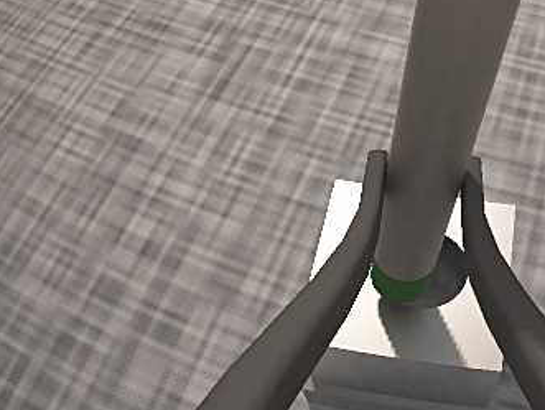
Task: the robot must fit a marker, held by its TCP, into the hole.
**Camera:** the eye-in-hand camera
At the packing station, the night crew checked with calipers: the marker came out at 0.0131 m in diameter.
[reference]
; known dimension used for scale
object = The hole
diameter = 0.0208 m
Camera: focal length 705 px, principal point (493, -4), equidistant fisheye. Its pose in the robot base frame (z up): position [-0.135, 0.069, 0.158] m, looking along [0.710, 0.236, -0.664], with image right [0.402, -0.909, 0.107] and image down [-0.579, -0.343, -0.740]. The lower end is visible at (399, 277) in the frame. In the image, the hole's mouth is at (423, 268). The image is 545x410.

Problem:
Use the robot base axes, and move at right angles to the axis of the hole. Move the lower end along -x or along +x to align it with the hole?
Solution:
+x
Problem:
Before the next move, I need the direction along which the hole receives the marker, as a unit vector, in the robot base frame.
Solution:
[0.00, 0.00, -1.00]
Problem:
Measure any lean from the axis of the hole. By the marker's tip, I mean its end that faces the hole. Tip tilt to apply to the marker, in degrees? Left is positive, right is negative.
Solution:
-6°
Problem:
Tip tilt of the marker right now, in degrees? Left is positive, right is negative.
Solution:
+6°
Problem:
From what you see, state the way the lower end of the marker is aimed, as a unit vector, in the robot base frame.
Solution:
[-0.04, 0.09, -0.99]
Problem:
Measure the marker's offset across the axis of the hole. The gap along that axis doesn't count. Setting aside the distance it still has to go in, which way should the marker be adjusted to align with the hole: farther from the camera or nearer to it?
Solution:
Farther
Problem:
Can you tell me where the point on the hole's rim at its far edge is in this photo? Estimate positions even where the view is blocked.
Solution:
(424, 229)
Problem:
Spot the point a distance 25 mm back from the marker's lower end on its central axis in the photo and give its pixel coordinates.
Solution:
(412, 224)
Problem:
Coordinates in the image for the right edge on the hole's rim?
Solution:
(468, 269)
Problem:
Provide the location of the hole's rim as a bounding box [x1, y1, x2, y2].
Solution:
[378, 229, 468, 308]
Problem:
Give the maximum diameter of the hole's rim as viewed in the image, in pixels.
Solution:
90
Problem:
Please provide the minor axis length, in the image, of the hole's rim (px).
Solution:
79
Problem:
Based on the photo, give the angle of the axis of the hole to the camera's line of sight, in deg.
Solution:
26
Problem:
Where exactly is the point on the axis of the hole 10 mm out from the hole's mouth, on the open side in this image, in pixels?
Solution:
(424, 248)
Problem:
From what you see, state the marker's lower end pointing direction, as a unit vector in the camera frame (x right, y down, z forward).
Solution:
[-0.21, 0.73, 0.65]
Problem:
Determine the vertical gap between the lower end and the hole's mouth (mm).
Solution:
5.5
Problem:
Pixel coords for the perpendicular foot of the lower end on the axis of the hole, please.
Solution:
(424, 257)
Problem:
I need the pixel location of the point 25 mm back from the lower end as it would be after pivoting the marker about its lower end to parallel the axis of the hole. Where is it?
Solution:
(399, 223)
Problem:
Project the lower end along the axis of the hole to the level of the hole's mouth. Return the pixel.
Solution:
(399, 288)
